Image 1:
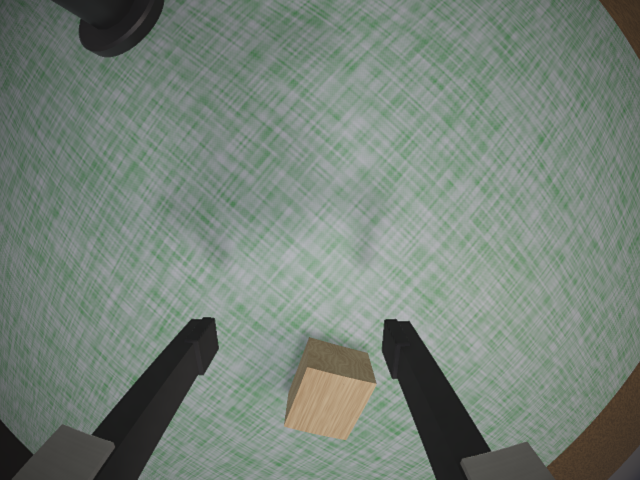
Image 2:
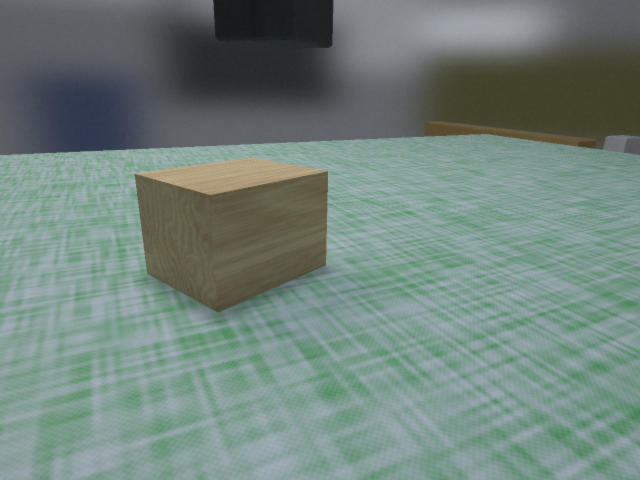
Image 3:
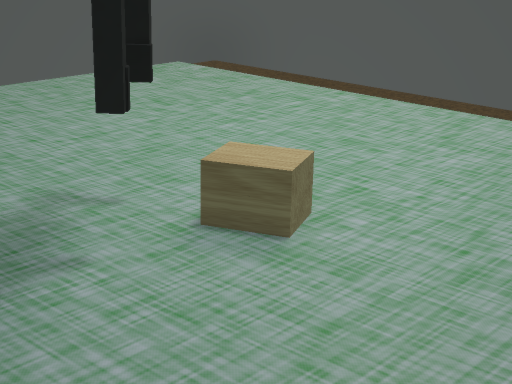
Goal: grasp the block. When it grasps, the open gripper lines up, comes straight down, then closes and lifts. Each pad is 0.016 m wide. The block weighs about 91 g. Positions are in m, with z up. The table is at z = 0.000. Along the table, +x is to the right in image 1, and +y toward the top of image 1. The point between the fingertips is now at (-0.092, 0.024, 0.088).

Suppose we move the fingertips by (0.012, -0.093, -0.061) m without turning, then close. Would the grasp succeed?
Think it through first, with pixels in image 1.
Open fingertips: (268, 398) and (373, 398)
Their height above the table: 0.027 m
Way in: clear.
The fingers overlap it by 0.019 m from their tips.
Width at the pads: 0.060 m
Once gripped, the pads press on it about 15° from head-on.
Weight: about 91 g
Center of mass: (327, 389), 0.008 m horizontally from the middle of where it's gripped
The pads can hold that.
Answer: Yes

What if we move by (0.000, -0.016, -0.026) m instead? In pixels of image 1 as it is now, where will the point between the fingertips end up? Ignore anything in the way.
(301, 339)

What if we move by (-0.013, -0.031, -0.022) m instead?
(280, 363)

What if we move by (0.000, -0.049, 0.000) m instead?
(301, 408)

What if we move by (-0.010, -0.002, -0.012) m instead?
(282, 329)

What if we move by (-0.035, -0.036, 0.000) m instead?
(239, 389)

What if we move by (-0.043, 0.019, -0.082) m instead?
(248, 261)

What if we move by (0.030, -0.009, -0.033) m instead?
(350, 325)
